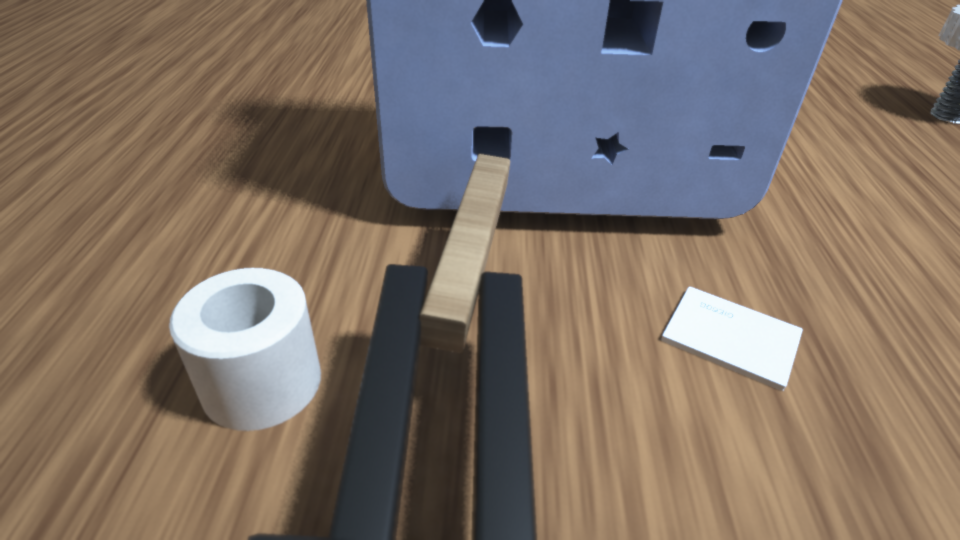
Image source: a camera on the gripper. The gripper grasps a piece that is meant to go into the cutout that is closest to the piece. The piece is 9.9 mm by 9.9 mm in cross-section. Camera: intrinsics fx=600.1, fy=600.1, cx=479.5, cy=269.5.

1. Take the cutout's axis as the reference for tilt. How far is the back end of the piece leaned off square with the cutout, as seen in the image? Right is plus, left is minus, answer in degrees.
-9°
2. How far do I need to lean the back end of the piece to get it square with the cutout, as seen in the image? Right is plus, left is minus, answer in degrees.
9°
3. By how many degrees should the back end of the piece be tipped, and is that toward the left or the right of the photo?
9°, toward the right.
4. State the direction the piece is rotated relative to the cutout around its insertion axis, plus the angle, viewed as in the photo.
clockwise, 4°
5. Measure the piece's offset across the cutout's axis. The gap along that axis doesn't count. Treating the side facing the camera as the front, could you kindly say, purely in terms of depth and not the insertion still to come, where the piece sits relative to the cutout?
Behind it
